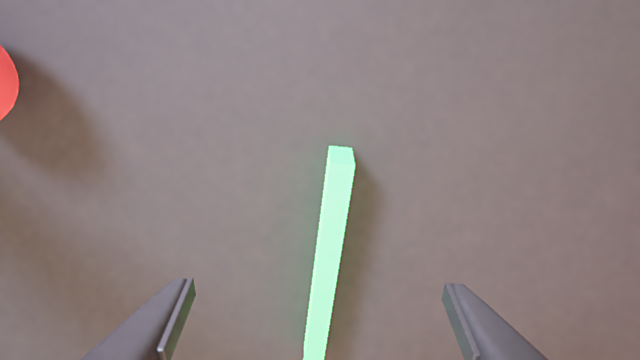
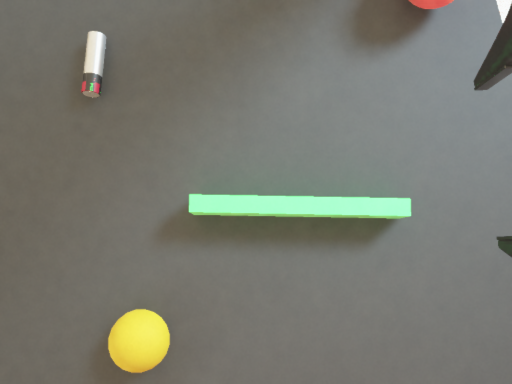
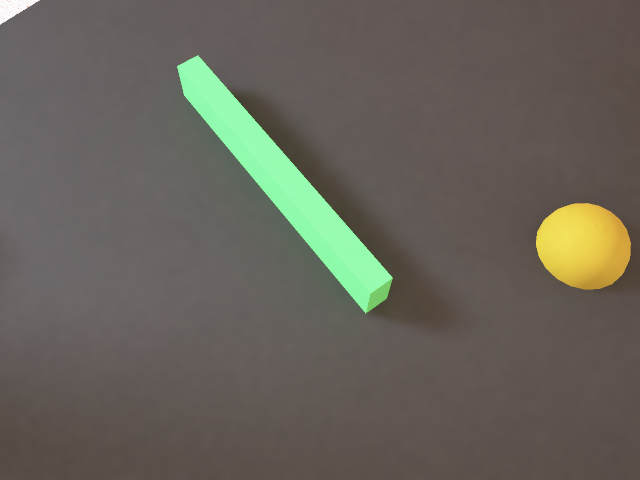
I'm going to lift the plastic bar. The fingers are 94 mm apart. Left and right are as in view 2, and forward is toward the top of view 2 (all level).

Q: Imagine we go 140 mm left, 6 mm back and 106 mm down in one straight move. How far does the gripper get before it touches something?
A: All the way
